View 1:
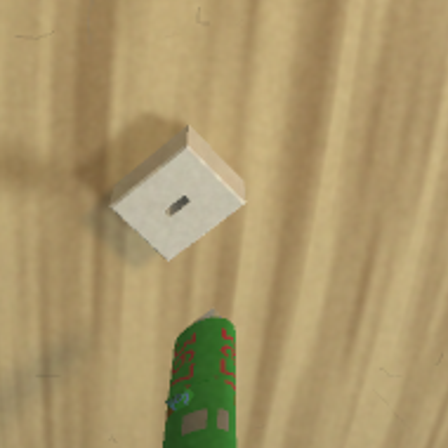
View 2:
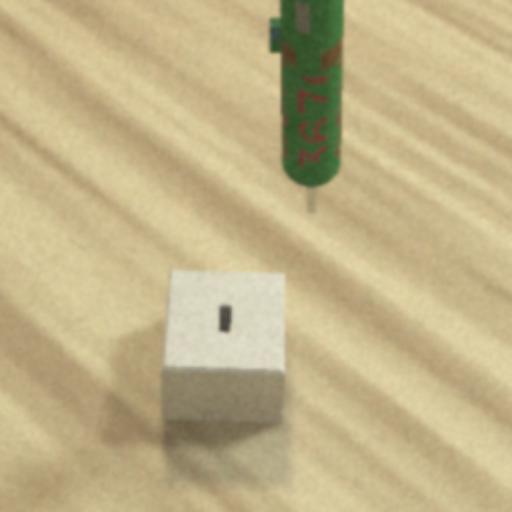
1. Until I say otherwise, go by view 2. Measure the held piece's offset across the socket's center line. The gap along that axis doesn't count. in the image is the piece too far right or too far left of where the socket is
too far right
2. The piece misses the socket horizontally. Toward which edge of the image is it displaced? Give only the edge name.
right
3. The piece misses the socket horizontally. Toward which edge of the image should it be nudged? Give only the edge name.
left
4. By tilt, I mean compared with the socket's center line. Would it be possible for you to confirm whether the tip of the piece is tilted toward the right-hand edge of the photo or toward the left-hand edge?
It is tilted toward the right-hand edge.
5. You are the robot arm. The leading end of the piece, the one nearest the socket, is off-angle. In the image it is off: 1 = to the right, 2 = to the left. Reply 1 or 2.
1
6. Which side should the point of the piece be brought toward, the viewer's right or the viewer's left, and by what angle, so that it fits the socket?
The viewer's left, 3°
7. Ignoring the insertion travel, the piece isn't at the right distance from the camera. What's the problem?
It's too close to the camera.
